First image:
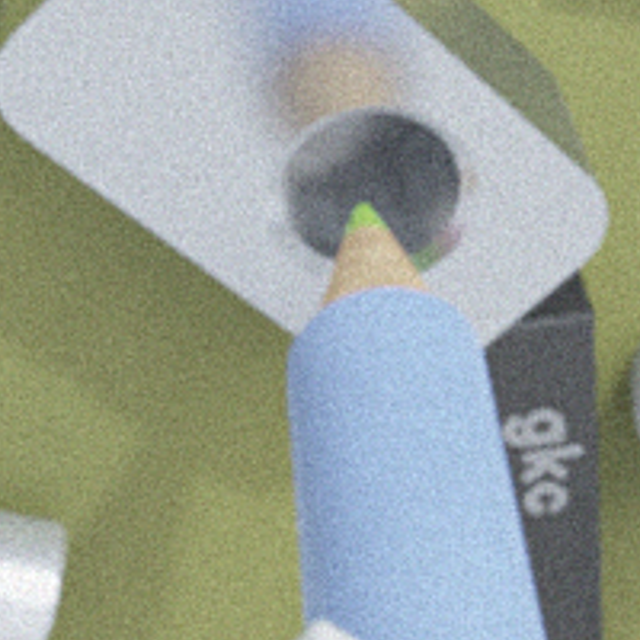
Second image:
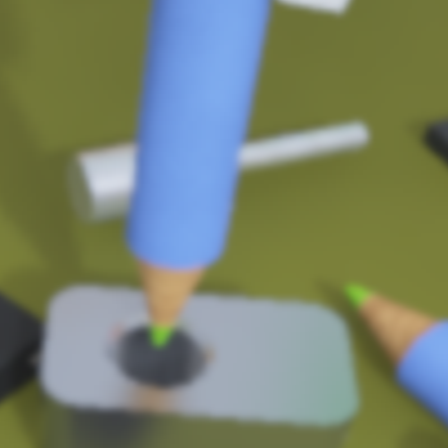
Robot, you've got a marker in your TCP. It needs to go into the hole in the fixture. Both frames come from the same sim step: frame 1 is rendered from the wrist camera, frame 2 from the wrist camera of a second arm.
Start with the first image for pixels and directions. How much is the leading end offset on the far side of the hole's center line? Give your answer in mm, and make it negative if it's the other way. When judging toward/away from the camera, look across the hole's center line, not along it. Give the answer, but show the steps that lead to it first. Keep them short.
The first image: leading end at (362,212), hole at (373,199)
The second image: leading end at (158,342), hole at (159,349)
Let g be the gap along the axis, d the offset away from the first image's camera, and s the offset to the right in the first image
s ≈ -1.2 mm
In the first image it looks 1.0 mm out along the axis: 0.54 g + 0.84 d + 0.01 s = 1.0
In the second image it looks -0.4 mm across the axis (right is positive): -0.86 d - 0.5 s = -0.4
Solving: g = 0.1 mm, d = 1.2 mm
=> 1.2
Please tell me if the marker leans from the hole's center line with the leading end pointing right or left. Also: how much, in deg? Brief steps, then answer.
Leading end at (362,212)
50 mm back along its center line: (419,607)
If it were straight, that would be at (435,600)
The difference has a component of 16.5 px left
At about 14.51 px/mm, that's 16.5 / 14.51 = 1.1 mm
Its rear end leans asin(1.1 / 50) = 1° that way, so its leading end points right
=> 1 deg right
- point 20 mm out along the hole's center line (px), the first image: (398,327)
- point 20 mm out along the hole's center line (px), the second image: (172,261)
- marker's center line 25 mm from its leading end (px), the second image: (175,228)
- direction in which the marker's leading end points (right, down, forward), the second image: [-0.04, 0.71, 0.71]
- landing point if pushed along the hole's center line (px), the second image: (158,343)
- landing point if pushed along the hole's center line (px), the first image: (362,211)
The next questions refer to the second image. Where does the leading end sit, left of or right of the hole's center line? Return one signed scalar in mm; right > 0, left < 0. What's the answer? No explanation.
-0.4
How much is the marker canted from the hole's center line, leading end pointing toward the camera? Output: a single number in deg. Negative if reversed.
1
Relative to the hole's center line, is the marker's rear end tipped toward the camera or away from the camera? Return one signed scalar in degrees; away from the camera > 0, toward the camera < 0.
1
